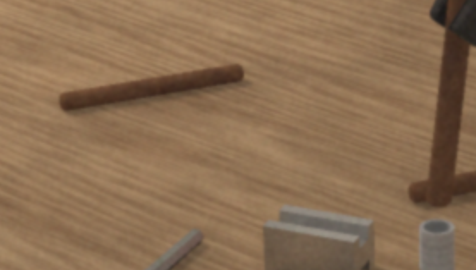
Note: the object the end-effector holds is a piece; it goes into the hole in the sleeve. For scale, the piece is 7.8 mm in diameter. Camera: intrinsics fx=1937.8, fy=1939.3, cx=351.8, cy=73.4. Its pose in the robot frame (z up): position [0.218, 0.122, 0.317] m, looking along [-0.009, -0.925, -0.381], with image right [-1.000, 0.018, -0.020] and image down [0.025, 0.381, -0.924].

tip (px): [438, 203]
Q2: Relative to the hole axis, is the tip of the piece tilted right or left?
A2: left
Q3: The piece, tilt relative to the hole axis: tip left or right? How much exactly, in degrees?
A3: left, 6 degrees
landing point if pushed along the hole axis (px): [438, 225]
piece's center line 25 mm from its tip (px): [447, 126]
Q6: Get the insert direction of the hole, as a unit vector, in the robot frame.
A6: [0.00, 0.00, -1.00]
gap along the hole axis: 7 mm
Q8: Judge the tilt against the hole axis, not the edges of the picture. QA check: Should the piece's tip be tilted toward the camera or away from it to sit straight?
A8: The tip should be tilted 3° away from the camera.
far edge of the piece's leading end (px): [438, 200]
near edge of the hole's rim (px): [436, 233]
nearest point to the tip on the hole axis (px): [436, 205]
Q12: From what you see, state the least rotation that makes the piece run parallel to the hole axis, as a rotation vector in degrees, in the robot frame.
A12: [-2, 6, 0]
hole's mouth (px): [436, 226]
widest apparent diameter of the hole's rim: 27 px
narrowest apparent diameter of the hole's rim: 12 px
